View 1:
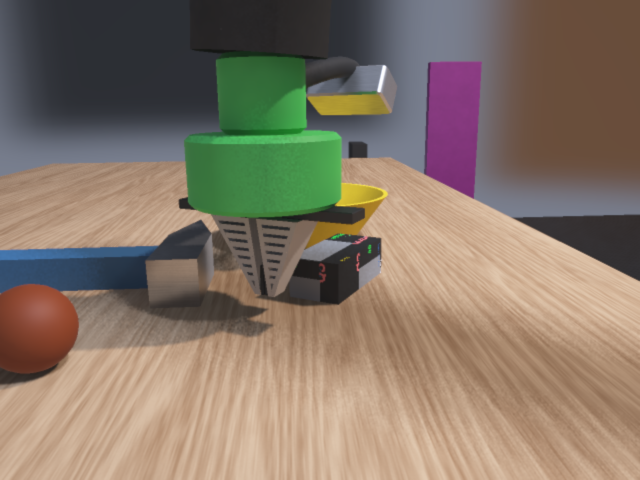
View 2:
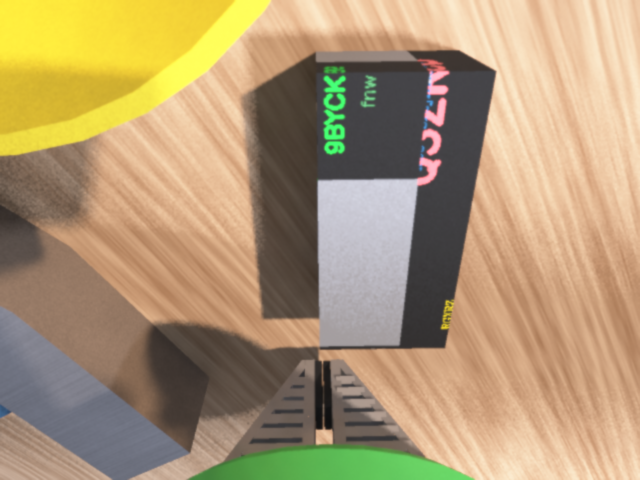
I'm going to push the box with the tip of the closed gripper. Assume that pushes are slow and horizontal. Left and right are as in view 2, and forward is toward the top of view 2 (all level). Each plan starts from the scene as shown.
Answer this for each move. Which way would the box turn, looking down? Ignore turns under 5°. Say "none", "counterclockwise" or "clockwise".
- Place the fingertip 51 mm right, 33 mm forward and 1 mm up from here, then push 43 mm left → clockwise
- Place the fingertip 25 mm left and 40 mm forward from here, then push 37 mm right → counterclockwise
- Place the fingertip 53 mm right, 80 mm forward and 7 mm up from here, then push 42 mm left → counterclockwise
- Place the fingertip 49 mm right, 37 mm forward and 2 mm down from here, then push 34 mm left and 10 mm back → clockwise
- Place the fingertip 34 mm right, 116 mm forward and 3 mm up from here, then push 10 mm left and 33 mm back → none
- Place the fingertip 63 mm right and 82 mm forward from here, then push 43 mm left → counterclockwise
